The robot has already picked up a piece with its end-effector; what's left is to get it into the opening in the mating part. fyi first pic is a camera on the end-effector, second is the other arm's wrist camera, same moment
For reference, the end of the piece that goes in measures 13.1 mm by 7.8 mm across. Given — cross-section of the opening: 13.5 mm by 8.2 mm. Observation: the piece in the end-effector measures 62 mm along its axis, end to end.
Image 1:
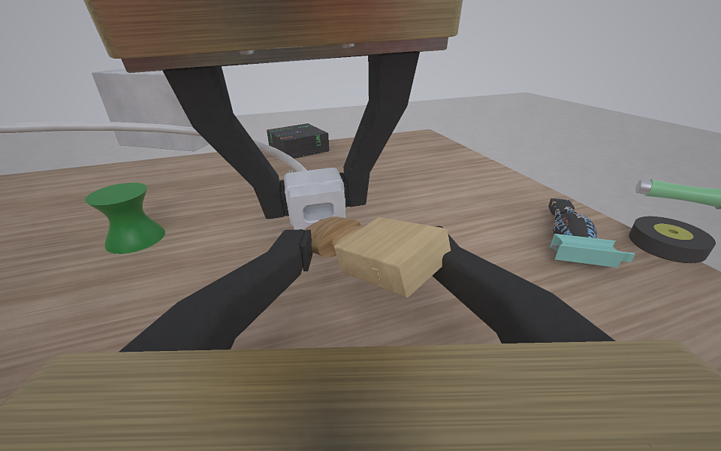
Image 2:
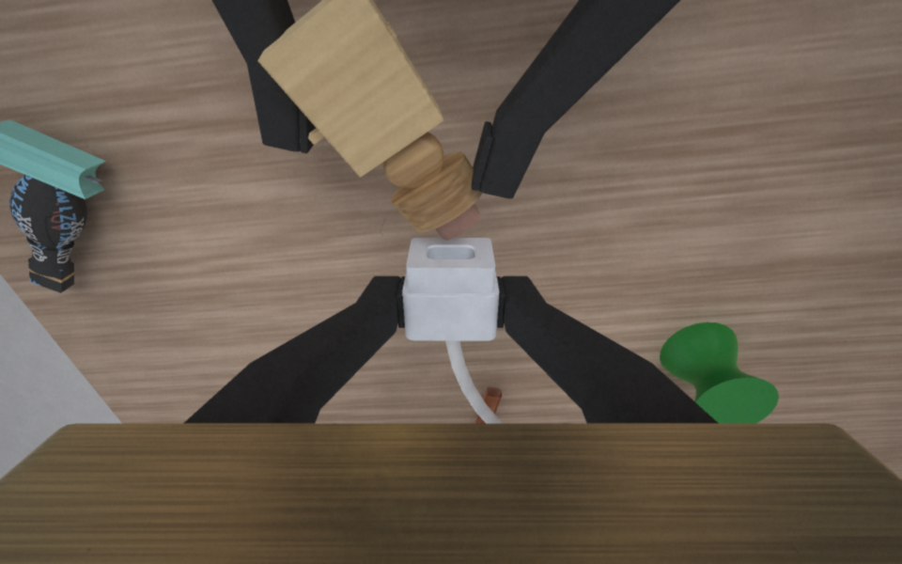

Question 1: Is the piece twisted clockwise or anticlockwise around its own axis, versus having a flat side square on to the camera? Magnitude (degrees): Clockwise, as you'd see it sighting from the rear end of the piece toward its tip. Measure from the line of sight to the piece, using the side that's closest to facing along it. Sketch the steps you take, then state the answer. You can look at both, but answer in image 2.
Across its tip, its midline runs from (443, 235) to (479, 213)
Square to the camera, that would run from (444, 237) to (478, 211)
So it's rolled about 10° clockwise
=> clockwise, 10 deg
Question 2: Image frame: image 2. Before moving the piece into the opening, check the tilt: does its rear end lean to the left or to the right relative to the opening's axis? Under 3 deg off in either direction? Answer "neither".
left
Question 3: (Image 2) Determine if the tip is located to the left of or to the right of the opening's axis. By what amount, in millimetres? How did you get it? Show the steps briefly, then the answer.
Tip at (460, 224), opening at (450, 251)
Gap along the axis ≈ 6.1 mm
Pushed straight in, it lands at (460, 243)
Its miss has a component of 9.7 px to the right
Scale that way ≈ 3.39 px/mm
Offset = 9.7 / 3.39 = 2.9 mm
=> right, 2.9 mm
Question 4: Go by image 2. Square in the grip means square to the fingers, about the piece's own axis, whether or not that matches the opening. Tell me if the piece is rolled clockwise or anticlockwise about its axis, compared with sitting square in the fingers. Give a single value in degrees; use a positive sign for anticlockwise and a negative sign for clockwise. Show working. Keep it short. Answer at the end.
Across its tip, its midline runs from (443, 235) to (479, 213)
Square in the fingers, that would run from (443, 231) to (479, 217)
So it's rolled about 18° anticlockwise
=> 18
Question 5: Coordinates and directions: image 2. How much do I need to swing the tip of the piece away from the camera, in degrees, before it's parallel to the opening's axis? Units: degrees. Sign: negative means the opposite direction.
-17
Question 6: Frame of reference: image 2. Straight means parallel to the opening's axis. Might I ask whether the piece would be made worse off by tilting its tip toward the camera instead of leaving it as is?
No
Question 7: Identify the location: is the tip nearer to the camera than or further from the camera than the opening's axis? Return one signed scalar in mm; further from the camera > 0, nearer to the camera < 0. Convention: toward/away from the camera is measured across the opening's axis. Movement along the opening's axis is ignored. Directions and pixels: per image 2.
5.7
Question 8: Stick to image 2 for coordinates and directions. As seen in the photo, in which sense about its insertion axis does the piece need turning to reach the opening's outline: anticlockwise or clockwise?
clockwise
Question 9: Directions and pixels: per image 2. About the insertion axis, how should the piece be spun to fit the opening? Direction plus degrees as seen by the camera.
CW 7°
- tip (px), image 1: (315, 231)
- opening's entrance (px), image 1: (318, 212)
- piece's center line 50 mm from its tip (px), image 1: (398, 253)
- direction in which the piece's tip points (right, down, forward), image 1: [-0.66, -0.14, 0.73]
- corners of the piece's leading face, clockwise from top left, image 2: (441, 228), (476, 206), (482, 220), (445, 242)
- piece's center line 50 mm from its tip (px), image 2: (347, 70)
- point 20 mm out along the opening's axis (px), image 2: (450, 184)
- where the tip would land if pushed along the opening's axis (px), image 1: (313, 224)
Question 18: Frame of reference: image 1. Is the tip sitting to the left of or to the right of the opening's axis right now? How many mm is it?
left, 3.3 mm
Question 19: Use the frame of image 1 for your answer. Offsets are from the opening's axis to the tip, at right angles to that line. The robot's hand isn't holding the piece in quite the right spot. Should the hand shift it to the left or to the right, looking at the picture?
It should shift it to the right.
